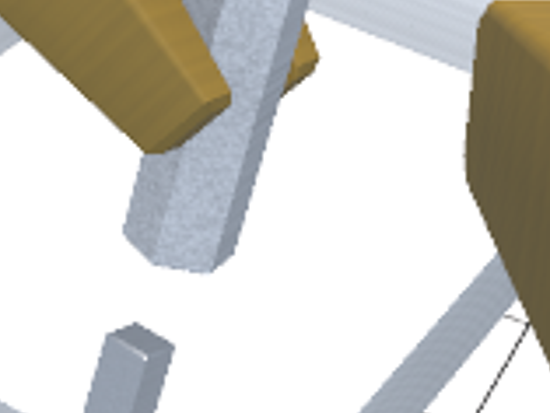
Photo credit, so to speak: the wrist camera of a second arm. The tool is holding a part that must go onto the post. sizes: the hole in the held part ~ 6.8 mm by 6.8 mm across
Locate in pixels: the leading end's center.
(177, 245)

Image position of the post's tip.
(141, 338)

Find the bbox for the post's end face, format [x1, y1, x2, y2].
[104, 319, 178, 357]

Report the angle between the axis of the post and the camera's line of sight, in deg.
63.7

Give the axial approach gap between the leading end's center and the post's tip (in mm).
12

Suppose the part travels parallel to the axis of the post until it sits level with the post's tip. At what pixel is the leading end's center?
(149, 336)

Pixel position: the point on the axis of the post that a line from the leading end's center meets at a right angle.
(168, 246)

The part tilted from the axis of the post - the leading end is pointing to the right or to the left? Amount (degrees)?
1.0° right

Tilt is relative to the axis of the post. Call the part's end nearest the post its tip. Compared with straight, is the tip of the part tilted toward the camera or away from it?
The tip is tilted 5.5° away from the camera.

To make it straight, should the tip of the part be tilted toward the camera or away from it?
The tip should be tilted 5.5° toward the camera.

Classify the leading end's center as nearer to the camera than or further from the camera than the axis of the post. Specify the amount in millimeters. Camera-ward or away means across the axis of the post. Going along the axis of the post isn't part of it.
1 mm further

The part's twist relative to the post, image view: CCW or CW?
CCW

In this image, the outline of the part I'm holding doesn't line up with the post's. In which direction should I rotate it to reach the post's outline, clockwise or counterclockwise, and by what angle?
Clockwise, 9.4°.

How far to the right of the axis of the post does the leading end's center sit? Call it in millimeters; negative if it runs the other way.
1
